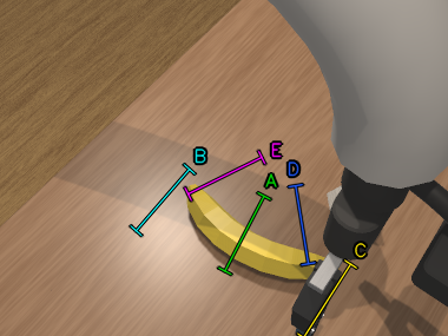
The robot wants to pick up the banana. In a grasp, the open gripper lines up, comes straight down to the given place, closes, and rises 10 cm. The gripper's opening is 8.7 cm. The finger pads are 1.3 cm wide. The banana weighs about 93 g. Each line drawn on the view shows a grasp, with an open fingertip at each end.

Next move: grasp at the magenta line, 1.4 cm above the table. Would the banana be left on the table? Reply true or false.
true
